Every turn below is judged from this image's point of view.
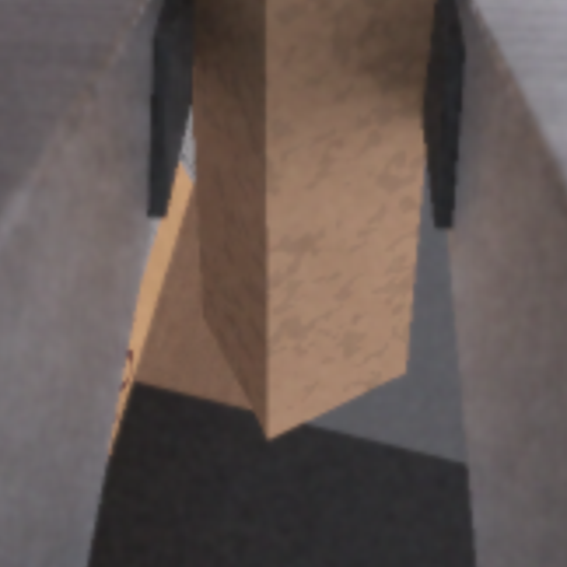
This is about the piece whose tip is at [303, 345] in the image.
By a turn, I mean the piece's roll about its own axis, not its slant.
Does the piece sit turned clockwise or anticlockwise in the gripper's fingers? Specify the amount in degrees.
anticlockwise, 29 degrees
